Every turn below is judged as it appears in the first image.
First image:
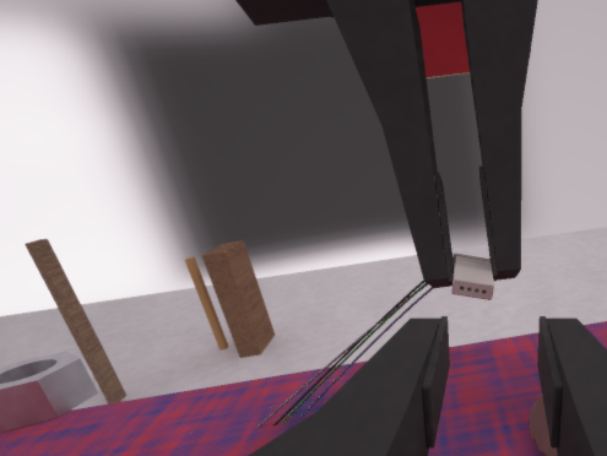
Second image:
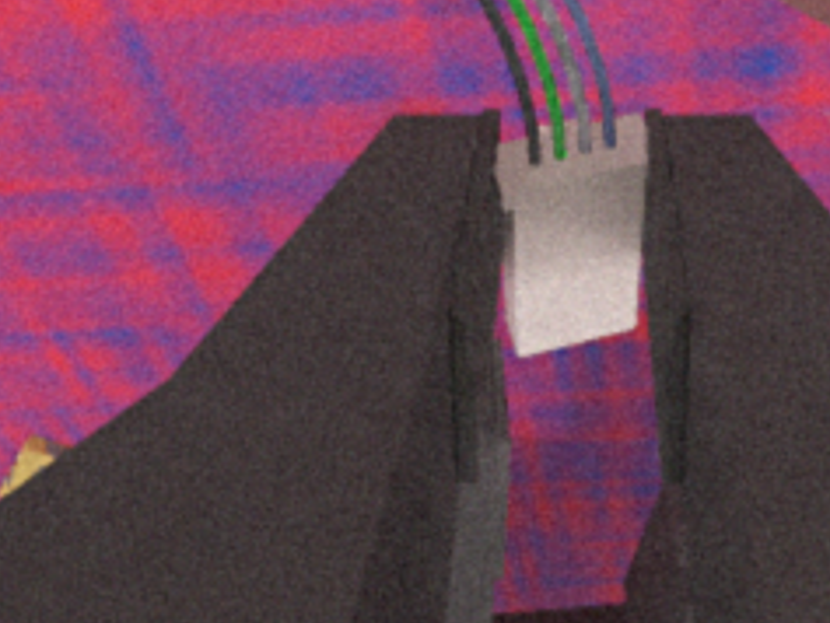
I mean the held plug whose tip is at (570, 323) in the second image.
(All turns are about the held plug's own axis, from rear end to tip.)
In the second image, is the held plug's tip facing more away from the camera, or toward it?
away

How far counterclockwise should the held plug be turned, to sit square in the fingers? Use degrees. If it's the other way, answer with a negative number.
+17

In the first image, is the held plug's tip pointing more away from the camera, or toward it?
toward

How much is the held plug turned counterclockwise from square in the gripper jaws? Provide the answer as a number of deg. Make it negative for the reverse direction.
-17
